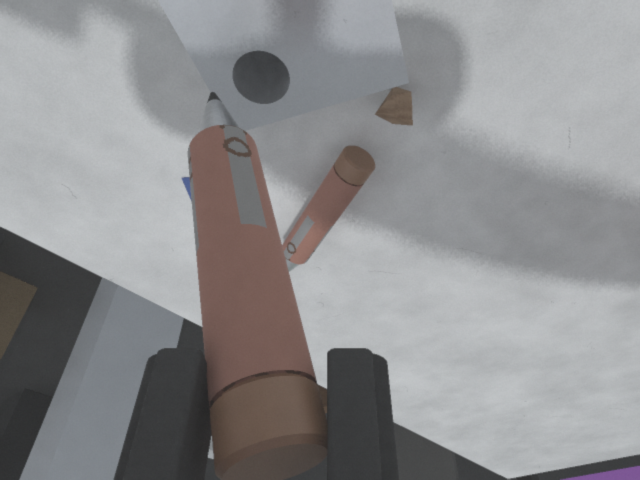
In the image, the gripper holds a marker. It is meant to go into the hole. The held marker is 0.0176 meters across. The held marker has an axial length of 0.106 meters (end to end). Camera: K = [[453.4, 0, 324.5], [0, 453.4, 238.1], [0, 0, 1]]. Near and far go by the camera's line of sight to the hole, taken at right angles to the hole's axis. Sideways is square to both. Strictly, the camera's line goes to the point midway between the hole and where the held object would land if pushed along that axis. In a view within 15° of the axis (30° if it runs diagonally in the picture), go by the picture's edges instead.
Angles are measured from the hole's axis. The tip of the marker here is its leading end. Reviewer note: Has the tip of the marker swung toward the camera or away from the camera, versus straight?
The tip has swung 5° away from the camera.

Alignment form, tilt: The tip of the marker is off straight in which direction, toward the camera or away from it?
The tip is off straight by 5° away from the camera.

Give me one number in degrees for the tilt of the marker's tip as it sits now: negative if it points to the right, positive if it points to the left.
+13°

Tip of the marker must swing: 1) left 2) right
2
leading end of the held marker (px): [212, 94]
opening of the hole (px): [261, 78]
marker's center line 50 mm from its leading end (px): [232, 207]
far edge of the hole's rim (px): [254, 102]
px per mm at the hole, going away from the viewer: 2.8
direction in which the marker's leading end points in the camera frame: [-0.25, -0.72, 0.65]
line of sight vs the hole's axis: 29°
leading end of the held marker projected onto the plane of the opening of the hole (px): [220, 71]
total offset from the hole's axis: 13.1 mm
